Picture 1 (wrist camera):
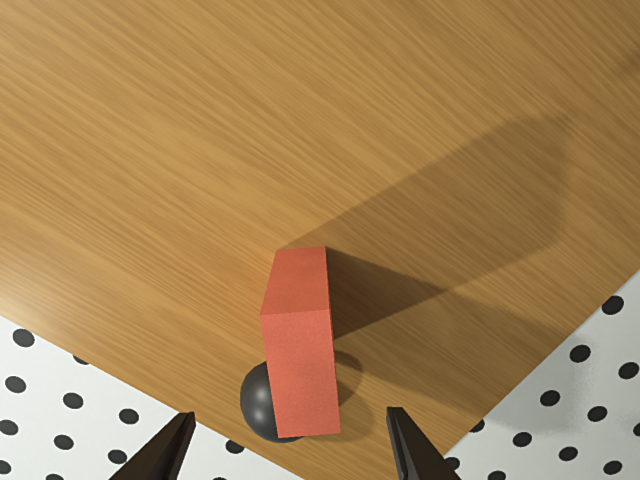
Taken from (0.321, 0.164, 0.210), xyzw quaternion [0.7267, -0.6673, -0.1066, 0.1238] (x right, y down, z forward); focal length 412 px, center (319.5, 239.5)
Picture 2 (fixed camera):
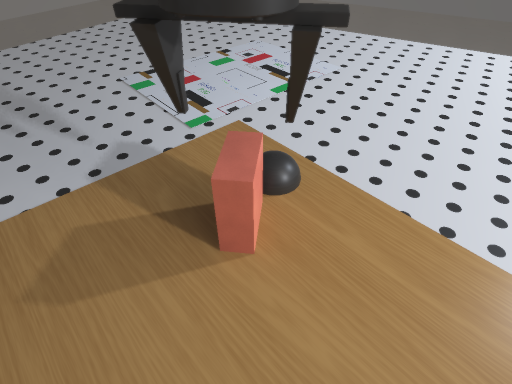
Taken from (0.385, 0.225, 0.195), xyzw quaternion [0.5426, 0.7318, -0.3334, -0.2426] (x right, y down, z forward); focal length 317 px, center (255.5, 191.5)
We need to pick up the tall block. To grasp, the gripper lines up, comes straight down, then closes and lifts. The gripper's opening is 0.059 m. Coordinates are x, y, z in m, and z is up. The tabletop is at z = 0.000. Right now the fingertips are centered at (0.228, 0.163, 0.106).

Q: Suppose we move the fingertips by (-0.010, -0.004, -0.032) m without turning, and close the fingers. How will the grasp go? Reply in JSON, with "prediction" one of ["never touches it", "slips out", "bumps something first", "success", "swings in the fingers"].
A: {"prediction": "never touches it"}

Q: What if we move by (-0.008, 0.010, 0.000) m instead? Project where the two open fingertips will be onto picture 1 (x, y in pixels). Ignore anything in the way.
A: (163, 436) and (350, 431)

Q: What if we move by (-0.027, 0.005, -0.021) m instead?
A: (198, 435) and (354, 431)

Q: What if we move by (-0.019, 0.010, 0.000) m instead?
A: (164, 462) and (346, 457)

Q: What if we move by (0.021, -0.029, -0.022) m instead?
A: (295, 327) and (465, 322)

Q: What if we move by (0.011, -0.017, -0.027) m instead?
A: (263, 343) and (425, 339)

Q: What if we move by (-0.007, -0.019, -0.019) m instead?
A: (263, 399) and (427, 395)

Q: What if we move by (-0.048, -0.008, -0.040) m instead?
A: (239, 440) and (374, 437)
